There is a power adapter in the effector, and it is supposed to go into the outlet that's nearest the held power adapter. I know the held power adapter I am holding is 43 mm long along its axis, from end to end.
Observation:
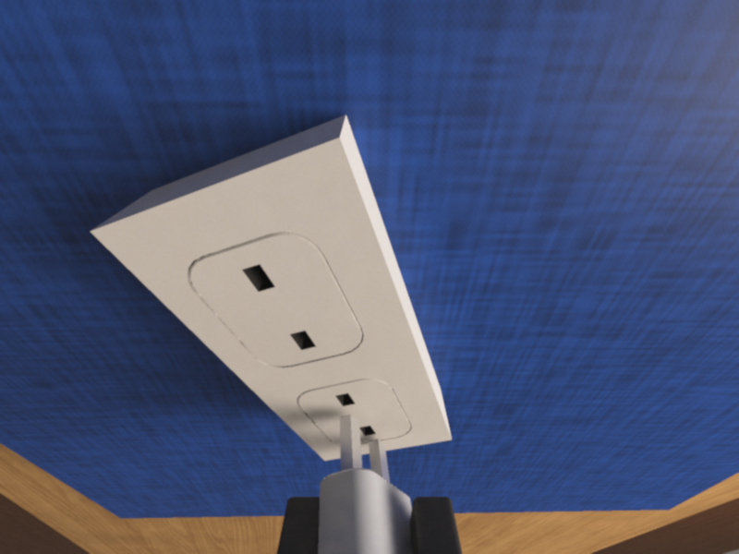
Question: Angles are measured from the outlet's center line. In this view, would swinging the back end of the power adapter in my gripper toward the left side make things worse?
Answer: No

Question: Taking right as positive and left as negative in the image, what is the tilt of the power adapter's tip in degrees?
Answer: -5°

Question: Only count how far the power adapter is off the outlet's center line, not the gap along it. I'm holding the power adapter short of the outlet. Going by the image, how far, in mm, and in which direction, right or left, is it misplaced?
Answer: 2.4 mm, right

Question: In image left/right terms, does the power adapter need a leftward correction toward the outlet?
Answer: Yes

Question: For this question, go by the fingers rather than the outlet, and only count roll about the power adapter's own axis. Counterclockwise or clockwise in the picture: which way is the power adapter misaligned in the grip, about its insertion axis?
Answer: counterclockwise

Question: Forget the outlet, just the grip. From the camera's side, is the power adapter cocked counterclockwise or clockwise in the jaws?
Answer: counterclockwise

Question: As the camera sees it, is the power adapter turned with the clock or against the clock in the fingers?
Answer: against

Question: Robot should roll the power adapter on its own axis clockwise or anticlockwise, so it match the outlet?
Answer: clockwise

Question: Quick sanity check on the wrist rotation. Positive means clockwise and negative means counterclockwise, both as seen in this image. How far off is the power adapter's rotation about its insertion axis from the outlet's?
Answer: -7°

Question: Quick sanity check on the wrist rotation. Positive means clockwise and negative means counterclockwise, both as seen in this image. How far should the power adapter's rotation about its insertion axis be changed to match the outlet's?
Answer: 7°

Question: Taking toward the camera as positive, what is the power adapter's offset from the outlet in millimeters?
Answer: -7.2 mm

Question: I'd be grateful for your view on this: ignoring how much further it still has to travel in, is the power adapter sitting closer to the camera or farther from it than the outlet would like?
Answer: farther

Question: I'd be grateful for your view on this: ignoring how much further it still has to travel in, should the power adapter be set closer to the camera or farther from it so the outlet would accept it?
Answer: closer
